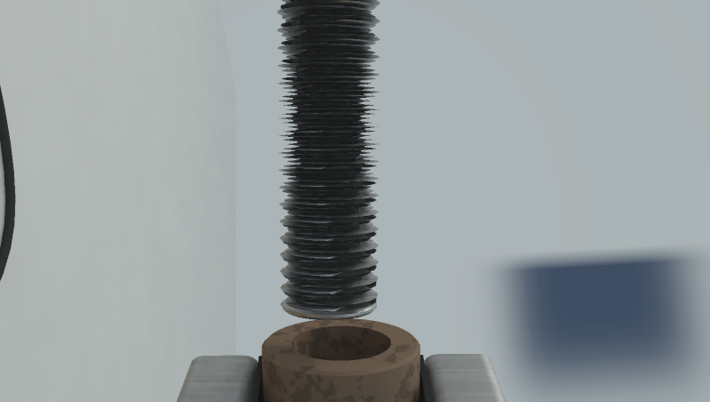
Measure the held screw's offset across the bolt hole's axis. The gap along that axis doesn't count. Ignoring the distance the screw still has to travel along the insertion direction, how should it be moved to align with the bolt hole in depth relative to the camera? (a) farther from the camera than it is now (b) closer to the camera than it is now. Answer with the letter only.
a
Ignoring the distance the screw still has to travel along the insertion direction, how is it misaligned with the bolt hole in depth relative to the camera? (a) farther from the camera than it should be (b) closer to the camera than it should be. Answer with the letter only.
b
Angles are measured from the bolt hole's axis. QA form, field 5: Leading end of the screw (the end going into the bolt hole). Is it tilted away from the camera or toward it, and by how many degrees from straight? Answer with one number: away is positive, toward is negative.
-2.9°
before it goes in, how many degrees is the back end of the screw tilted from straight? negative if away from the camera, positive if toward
-2.9°
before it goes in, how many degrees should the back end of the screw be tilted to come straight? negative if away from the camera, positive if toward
+2.9°
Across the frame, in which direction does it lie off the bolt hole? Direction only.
left
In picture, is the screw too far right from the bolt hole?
No
